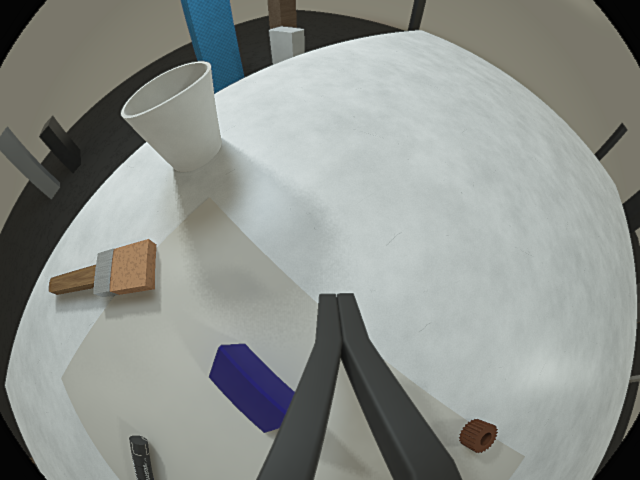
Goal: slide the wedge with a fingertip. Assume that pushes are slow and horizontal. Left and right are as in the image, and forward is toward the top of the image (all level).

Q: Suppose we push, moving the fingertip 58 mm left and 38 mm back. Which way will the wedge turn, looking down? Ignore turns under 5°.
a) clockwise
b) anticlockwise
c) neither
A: b
